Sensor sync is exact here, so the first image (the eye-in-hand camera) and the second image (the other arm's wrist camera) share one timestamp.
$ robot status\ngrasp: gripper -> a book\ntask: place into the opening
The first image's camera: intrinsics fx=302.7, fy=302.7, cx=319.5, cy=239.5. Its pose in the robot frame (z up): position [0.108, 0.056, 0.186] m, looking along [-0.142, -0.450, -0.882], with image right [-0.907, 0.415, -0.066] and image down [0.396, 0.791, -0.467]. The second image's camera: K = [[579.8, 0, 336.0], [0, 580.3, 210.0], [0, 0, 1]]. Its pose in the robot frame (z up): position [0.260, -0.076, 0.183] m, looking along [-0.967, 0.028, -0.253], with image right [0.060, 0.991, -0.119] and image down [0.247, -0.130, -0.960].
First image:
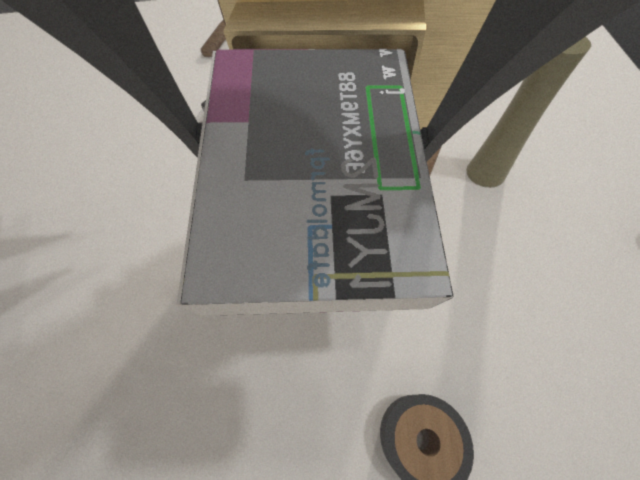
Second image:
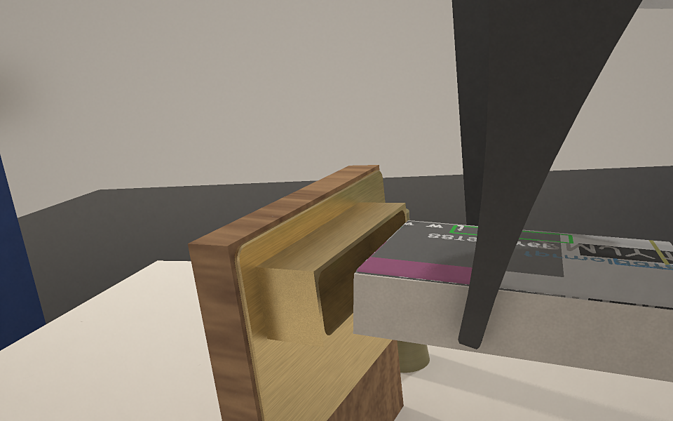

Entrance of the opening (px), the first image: (322, 63)
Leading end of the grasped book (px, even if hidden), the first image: (310, 73)
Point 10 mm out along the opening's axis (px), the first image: (320, 78)
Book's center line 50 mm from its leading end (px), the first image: (314, 176)
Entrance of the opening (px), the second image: (370, 265)
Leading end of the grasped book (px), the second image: (385, 268)
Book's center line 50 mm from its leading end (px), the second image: (532, 285)
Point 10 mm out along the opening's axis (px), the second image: (395, 266)
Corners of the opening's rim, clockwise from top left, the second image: (316, 274), (404, 208), (408, 258), (325, 339)
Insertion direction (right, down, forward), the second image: [-0.88, -0.02, 0.47]
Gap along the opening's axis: 0.77 cm
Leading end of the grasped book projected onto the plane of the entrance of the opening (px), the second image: (365, 267)
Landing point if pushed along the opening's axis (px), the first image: (313, 61)
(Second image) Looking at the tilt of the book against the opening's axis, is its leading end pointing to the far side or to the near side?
Near side
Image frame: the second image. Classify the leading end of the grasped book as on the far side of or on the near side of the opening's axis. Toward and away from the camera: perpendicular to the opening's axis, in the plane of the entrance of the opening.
Near side
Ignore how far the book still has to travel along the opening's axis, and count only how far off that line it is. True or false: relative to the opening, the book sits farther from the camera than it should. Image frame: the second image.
False
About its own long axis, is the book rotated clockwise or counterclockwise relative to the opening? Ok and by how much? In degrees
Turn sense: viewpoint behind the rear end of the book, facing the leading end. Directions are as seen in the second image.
Clockwise, 5°
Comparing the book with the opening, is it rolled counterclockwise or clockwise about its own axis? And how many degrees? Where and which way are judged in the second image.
Clockwise, 5°
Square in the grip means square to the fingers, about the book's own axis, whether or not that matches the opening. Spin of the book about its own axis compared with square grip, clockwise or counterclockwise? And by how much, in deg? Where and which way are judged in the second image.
0°
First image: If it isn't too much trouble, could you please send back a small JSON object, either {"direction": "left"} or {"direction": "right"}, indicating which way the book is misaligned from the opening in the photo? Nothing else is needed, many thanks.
{"direction": "left"}
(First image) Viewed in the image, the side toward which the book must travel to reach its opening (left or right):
Right
